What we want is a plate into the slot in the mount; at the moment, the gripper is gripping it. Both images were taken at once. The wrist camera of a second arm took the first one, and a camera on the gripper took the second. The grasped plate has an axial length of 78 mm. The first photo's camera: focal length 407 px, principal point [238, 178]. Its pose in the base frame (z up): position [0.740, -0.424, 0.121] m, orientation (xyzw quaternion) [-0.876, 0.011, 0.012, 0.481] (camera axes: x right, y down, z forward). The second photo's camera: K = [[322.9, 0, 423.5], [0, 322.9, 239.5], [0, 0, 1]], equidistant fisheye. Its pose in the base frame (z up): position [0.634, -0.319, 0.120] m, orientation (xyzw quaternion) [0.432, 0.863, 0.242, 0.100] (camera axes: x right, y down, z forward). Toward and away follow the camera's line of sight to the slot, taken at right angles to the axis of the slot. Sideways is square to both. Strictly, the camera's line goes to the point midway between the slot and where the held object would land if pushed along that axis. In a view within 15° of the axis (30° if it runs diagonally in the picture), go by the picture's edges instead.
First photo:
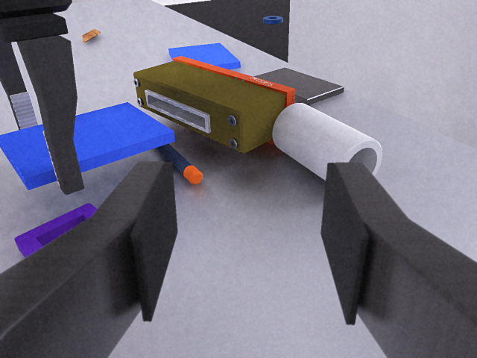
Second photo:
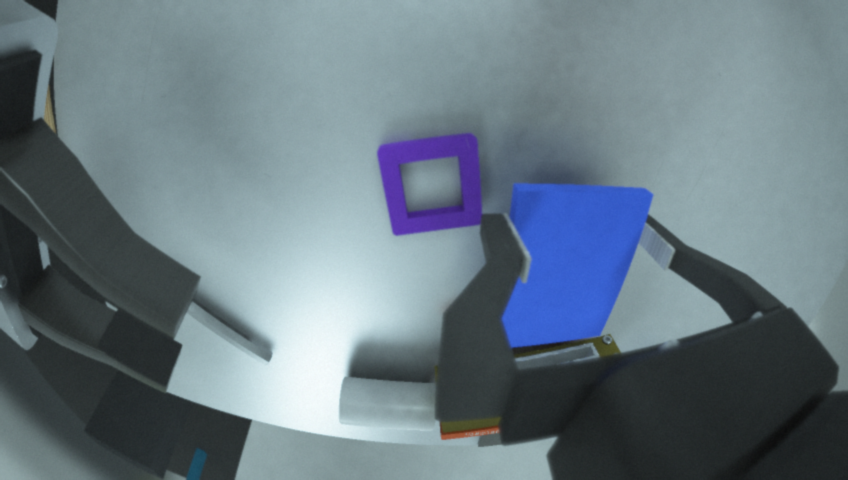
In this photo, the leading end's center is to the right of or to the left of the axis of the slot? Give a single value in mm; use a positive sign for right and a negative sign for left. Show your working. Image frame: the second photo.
Leading end at [547, 338], slot at [543, 361]
Gap along the axis ≈ 18.4 mm
Pushed straight in, it lands at [543, 361]
Its miss has a component of 0.4 px left
Scale that way ≈ 1.85 px/mm
Offset = 0.4 / 1.85 = 0.2 mm
=> -0.2
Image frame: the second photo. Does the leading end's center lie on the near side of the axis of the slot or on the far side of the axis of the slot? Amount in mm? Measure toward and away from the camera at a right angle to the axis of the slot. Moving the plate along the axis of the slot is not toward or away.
Far side, 0.1 mm
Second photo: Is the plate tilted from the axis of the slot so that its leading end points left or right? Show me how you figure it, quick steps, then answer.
Leading end at [547, 338]
50 mm back along its center line: [575, 253]
If it were straight, that would be at [561, 253]
The difference has a component of 13.3 px right
At about 2.46 px/mm, that's 13.3 / 2.46 = 5.4 mm
Its rear end leans asin(5.4 / 50) = 6° that way, so its leading end points left
=> Left
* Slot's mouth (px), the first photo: [174, 110]
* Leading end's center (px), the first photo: [149, 120]
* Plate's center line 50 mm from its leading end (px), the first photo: [66, 144]
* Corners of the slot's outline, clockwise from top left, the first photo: [147, 94], [204, 118], [205, 128], [148, 104]
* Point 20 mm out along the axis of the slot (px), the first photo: [147, 120]
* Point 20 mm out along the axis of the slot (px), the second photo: [548, 336]
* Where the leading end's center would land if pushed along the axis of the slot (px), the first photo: [174, 110]
